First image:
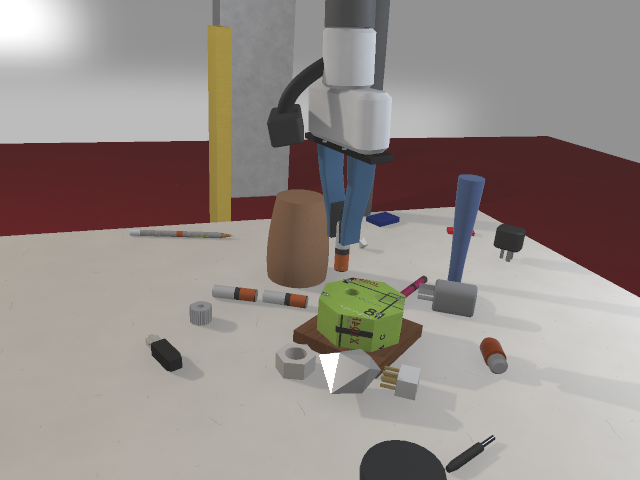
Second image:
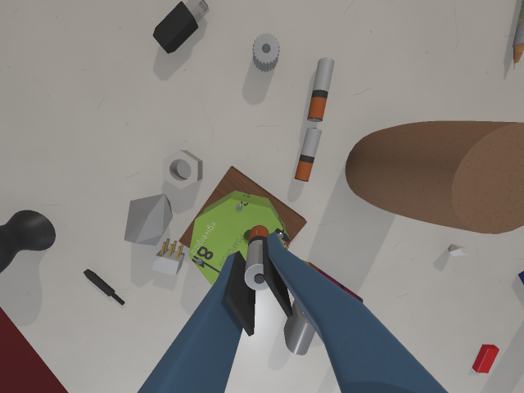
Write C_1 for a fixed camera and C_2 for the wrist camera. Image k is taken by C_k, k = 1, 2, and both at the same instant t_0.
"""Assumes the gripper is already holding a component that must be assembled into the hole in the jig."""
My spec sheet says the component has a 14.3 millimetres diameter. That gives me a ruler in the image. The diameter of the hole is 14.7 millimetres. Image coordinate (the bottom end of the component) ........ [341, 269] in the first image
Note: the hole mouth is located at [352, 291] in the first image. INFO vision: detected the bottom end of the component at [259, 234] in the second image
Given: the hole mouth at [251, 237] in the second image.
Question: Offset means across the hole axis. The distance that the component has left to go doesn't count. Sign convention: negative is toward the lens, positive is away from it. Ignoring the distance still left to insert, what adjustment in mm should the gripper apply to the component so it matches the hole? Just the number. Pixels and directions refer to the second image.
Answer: 12.8

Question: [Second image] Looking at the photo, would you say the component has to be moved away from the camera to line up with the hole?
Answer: Yes
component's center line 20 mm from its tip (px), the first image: [342, 250]
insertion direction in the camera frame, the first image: [-0.06, 0.93, 0.37]
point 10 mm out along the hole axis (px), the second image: [251, 243]
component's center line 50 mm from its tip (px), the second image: [259, 277]
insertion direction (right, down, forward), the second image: [-0.02, -0.22, 0.97]
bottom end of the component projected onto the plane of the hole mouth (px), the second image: [259, 223]
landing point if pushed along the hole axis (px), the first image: [339, 288]
